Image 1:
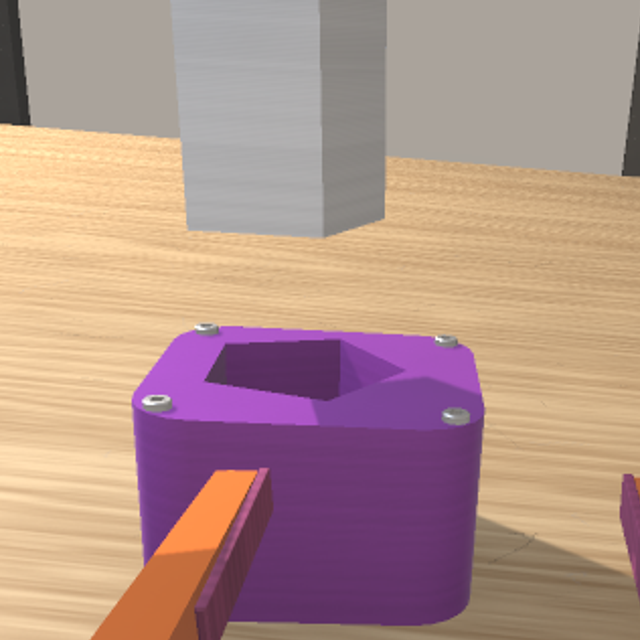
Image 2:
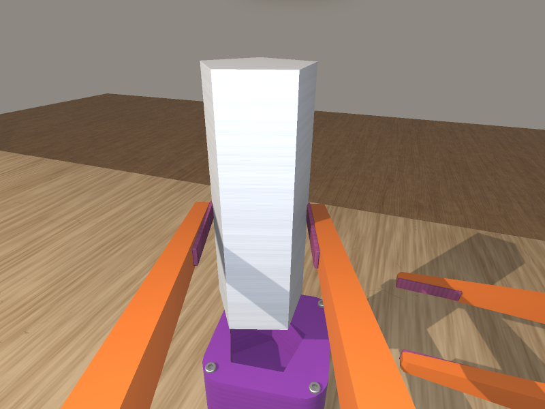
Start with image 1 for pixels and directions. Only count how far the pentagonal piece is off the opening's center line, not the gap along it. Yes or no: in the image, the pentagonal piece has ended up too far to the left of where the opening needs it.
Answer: Yes
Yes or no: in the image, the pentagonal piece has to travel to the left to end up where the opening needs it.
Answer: No
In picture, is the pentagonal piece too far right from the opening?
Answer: No
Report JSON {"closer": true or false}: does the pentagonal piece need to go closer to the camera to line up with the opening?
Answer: {"closer": true}
